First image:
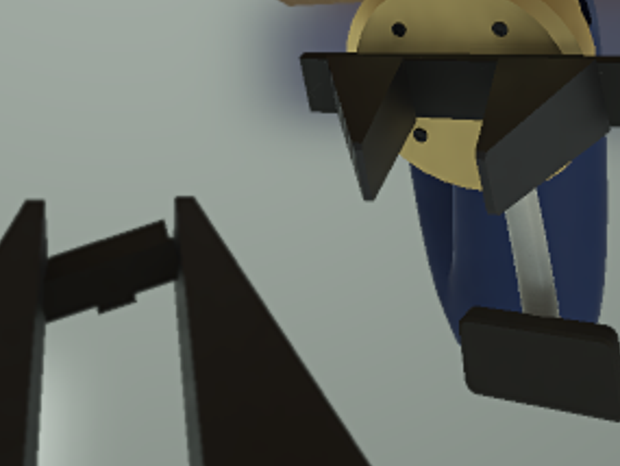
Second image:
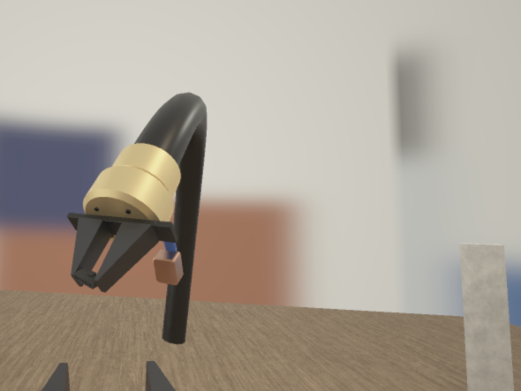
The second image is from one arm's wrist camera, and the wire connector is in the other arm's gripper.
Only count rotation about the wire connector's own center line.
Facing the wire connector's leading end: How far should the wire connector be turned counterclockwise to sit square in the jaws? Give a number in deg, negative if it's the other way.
16
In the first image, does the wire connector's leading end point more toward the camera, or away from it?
away
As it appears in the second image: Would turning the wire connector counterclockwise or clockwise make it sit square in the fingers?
counterclockwise
